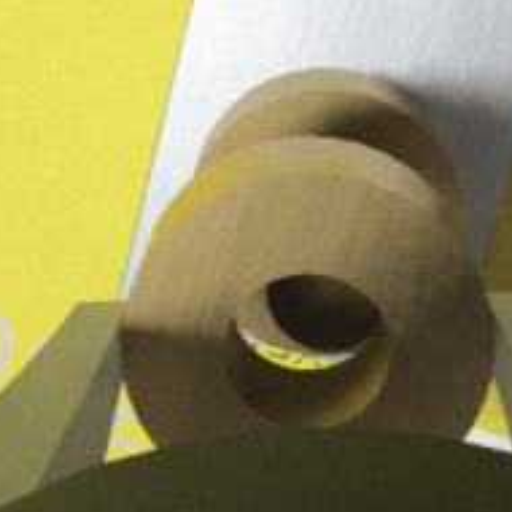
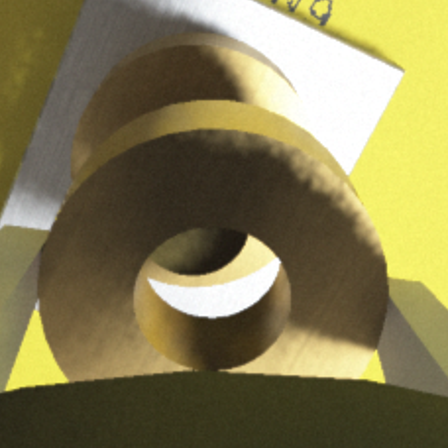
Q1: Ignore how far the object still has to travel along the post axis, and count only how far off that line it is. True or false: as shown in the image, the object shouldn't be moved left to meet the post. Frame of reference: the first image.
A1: True
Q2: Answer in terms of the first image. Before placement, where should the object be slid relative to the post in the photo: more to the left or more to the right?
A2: It should be slid more to the right.
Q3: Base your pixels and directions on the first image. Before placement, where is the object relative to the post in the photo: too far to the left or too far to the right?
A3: It's too far to the left.
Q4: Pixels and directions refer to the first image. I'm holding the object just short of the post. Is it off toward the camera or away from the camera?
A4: It's off toward the camera.
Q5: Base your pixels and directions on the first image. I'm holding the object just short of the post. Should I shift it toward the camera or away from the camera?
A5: I should shift it away from the camera.
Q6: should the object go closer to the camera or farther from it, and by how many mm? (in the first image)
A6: farther from the camera, 2.1 mm
